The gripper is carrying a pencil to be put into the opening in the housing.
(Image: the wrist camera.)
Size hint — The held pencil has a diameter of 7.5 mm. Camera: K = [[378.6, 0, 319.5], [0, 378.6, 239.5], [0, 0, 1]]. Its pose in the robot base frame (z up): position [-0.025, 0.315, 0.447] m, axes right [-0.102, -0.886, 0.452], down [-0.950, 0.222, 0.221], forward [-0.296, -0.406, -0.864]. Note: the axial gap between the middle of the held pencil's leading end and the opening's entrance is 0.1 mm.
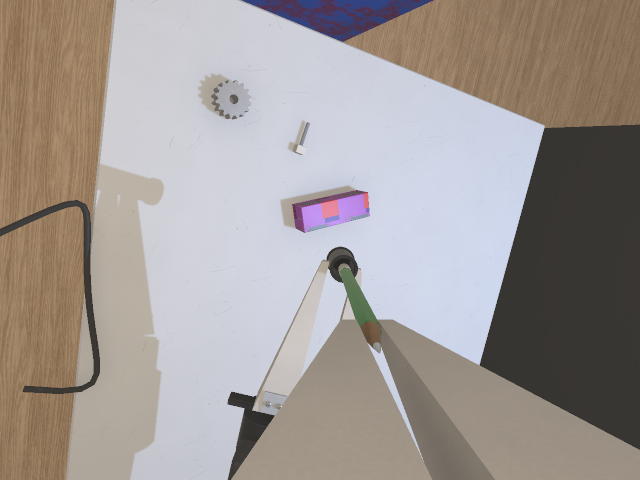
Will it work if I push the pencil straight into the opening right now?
Yes. It's lined up and straight, so slide it straight in.
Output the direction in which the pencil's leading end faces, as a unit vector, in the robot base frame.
[-0.22, -0.42, -0.88]
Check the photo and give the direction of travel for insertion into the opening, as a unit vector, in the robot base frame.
[-0.22, -0.42, -0.88]
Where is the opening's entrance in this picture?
(343, 268)
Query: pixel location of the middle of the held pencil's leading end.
(343, 268)
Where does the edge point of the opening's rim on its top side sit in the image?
(343, 258)
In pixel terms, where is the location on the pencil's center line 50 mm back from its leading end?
(350, 283)
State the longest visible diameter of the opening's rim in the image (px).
21 px
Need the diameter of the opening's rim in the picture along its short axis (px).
20 px
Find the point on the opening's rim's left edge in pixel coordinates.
(333, 268)
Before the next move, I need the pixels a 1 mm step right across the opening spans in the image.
1.5
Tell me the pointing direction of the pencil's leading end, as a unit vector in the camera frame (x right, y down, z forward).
[0.00, -0.08, 1.00]
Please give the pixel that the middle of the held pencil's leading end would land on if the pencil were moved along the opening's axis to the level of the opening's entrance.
(343, 268)
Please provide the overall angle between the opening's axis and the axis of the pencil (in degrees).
0.0°
